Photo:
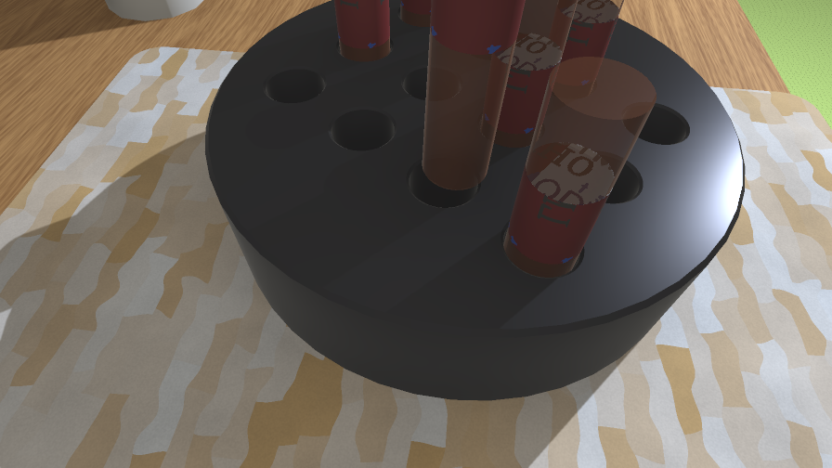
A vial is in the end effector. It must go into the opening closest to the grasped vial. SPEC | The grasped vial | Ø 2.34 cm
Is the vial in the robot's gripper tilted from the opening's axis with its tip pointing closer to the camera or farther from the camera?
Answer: Farther
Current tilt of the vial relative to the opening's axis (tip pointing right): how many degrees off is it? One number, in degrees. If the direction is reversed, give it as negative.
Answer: -1.0
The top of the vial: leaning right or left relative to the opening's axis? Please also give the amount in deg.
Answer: 1.0° right
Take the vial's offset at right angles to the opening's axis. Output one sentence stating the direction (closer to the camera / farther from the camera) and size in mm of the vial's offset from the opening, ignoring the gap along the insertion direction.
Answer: The vial is 5.1 mm farther from the camera.
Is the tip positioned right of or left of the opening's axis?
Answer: Right
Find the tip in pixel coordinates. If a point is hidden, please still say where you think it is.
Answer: (454, 167)
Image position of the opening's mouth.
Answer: (443, 179)
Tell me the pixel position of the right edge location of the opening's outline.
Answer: (478, 183)
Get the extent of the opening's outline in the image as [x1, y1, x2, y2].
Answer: [409, 155, 478, 205]
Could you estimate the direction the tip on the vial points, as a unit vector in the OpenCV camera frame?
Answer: [-0.03, 0.58, 0.81]
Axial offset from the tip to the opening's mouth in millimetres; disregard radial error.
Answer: 1.7 mm
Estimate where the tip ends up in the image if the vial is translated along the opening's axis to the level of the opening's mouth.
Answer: (454, 170)
